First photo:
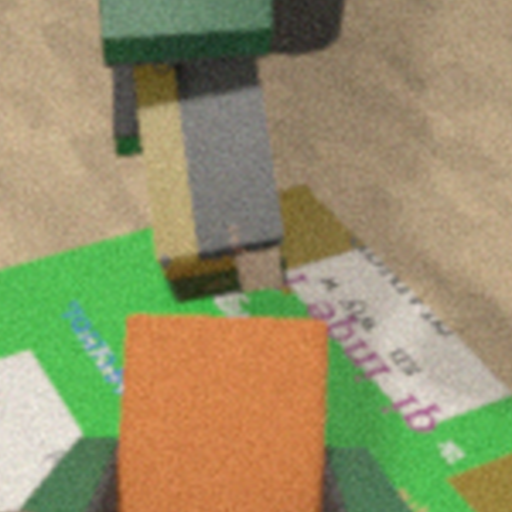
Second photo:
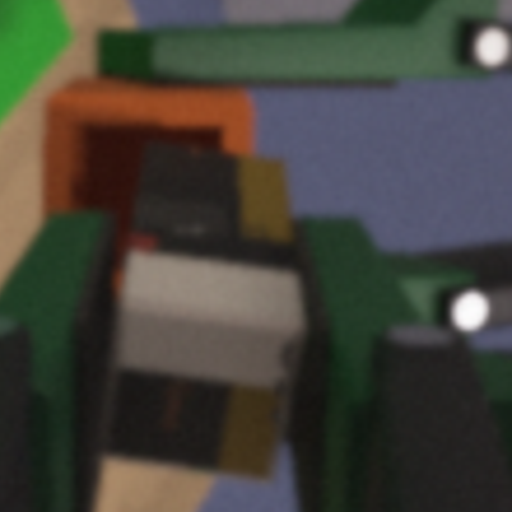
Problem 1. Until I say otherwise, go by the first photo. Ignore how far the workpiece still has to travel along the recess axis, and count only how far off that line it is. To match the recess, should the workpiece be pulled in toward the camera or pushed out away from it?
Pushed out
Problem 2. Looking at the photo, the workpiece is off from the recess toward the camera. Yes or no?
Yes
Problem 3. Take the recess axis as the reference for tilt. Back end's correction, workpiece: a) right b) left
a
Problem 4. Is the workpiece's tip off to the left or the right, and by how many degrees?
The right, 10°
